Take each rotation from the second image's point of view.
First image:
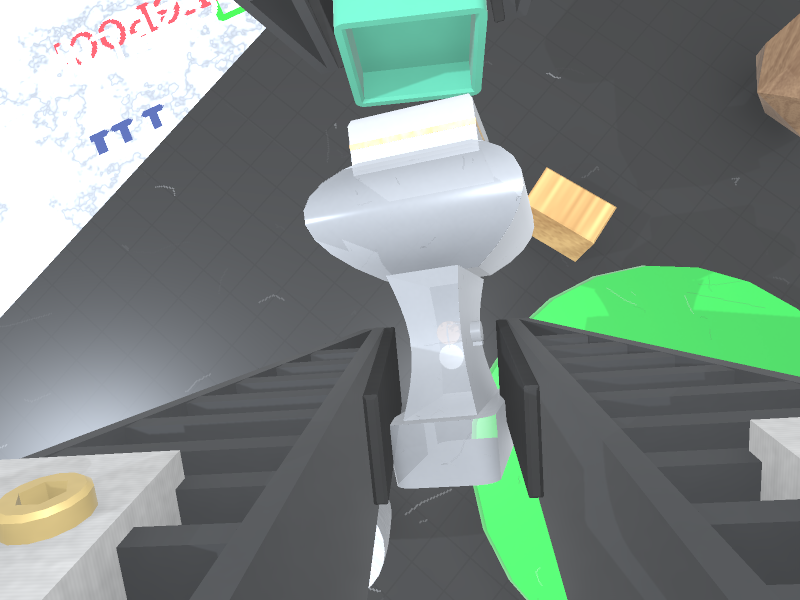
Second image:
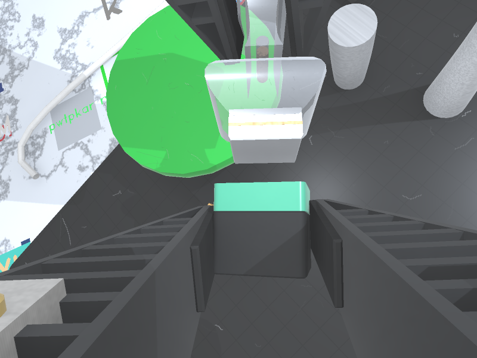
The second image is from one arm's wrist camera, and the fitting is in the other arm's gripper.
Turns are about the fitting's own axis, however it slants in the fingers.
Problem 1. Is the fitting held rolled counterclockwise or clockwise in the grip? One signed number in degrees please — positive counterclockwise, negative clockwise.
-11
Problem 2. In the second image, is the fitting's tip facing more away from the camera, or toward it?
toward
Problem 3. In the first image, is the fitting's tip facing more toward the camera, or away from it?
away
